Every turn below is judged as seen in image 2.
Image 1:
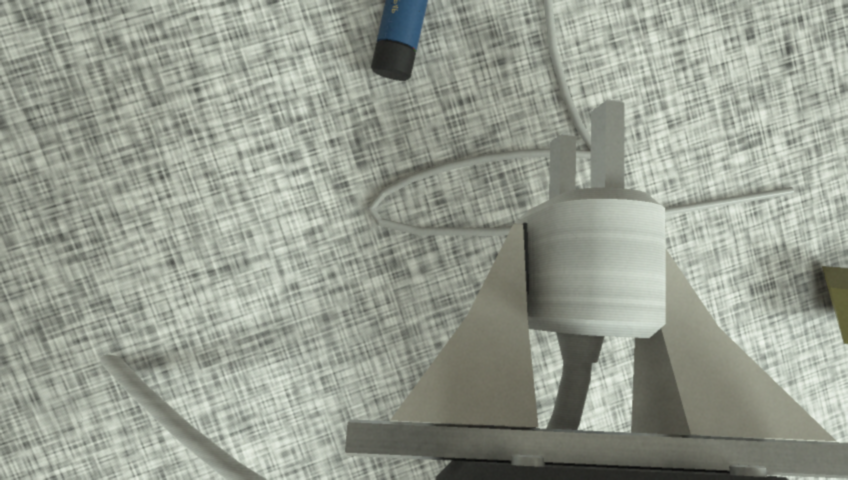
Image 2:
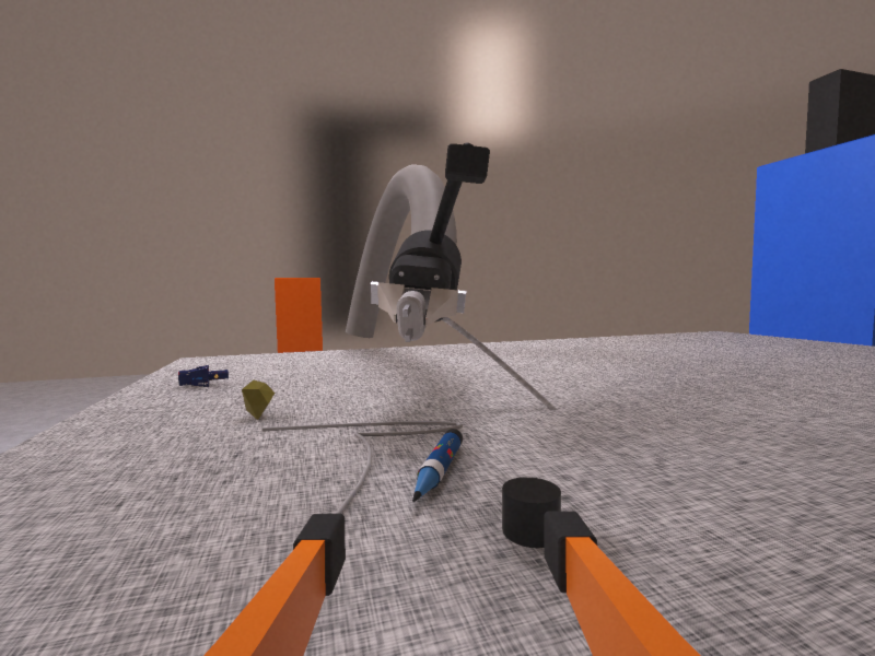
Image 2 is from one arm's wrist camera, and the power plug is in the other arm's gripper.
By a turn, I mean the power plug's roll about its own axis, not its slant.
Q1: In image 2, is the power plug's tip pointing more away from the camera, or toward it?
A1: Toward
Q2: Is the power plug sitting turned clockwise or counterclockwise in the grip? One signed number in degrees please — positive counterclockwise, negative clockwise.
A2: 9
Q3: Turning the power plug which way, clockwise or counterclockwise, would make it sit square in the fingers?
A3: Clockwise
